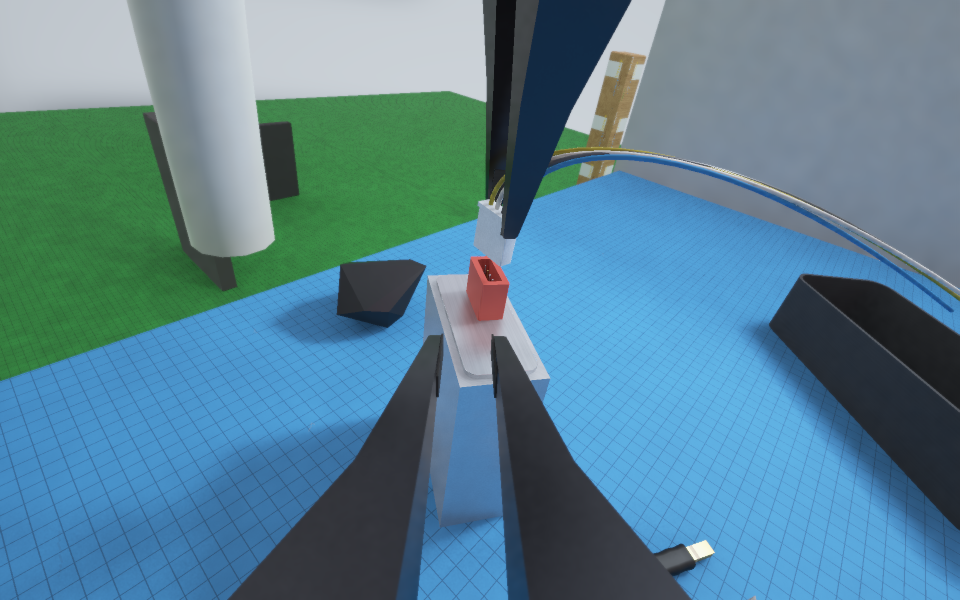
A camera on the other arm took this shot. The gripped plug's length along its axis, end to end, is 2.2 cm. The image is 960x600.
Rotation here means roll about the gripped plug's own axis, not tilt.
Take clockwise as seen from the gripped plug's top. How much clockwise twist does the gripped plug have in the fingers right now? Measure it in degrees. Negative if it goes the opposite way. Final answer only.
-25
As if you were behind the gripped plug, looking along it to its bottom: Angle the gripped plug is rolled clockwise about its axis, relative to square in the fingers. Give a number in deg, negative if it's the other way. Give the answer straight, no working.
-25
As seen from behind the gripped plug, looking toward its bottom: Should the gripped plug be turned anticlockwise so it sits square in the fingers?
No
